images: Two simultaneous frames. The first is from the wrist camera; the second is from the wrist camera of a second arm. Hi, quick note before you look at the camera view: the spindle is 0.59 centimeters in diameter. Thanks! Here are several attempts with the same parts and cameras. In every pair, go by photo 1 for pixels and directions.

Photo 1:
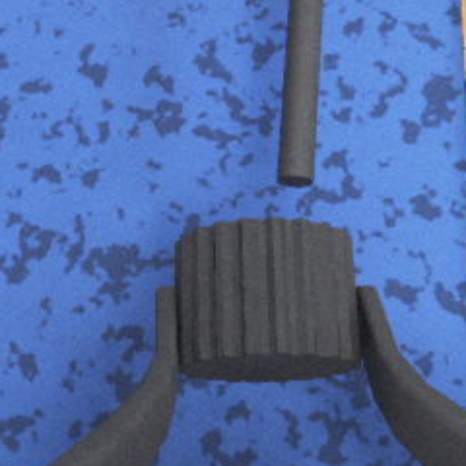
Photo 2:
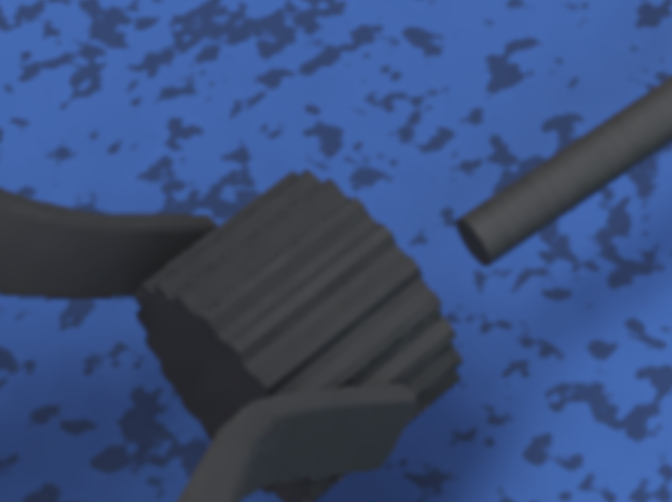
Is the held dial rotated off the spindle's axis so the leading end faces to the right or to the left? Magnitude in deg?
6 degrees left

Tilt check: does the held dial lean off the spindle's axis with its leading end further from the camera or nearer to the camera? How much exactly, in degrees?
0 degrees

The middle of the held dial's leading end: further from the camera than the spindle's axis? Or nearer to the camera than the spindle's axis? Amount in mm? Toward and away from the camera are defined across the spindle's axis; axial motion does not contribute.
1 mm further

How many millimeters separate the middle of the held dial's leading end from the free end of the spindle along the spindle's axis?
10 mm

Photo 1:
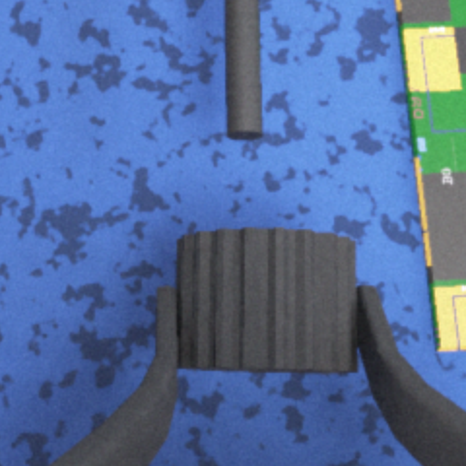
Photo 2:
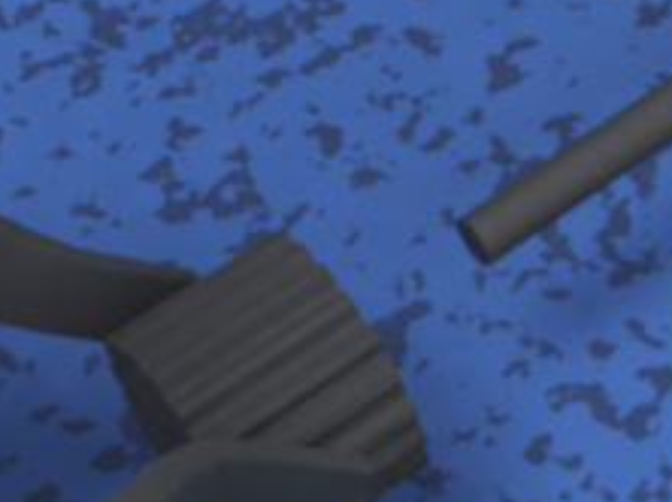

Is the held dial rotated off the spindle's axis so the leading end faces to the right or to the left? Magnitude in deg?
2 degrees right

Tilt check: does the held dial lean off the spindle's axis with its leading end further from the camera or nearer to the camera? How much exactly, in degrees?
1 degree nearer

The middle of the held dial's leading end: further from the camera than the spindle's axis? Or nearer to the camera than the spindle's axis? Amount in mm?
0 mm

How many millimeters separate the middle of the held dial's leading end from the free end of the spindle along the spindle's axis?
17 mm

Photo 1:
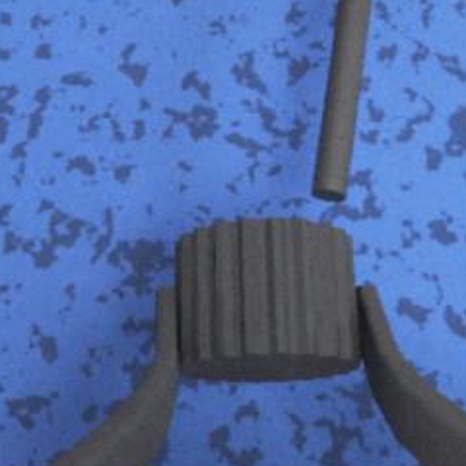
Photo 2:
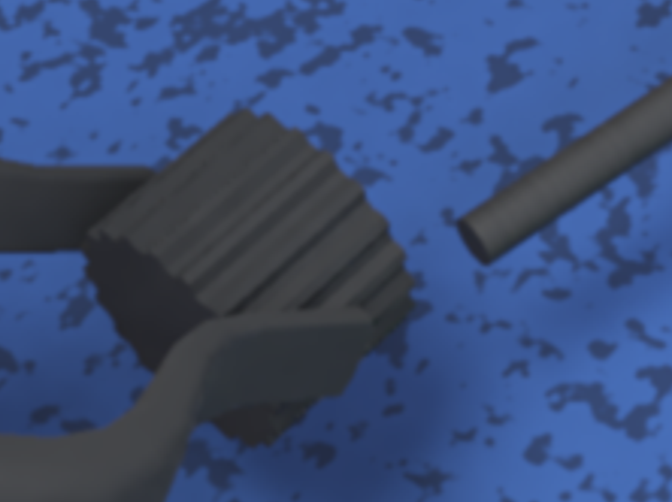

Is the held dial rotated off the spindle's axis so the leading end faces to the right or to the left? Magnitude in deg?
11 degrees left

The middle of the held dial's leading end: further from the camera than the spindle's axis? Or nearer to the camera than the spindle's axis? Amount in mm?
6 mm nearer

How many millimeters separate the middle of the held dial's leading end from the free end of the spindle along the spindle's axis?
12 mm

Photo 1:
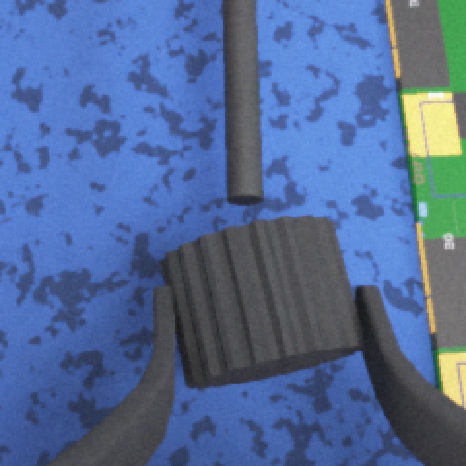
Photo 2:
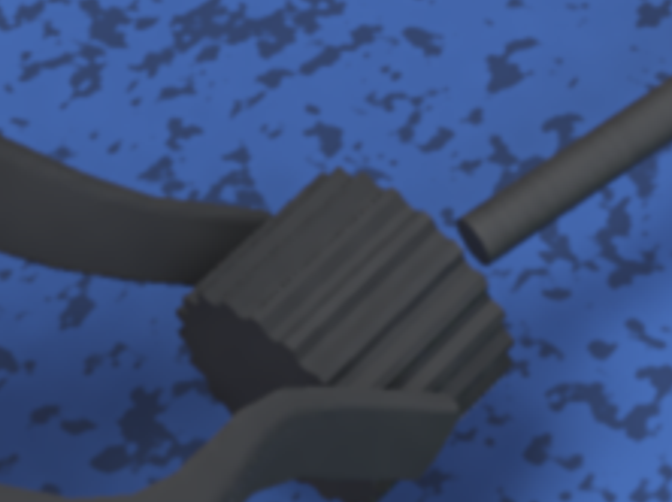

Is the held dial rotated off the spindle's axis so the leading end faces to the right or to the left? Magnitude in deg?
11 degrees left

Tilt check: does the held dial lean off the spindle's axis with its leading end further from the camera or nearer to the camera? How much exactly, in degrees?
1 degree nearer

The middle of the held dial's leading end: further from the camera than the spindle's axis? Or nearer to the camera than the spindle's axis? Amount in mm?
1 mm nearer

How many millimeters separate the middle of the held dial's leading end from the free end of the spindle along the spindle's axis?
8 mm
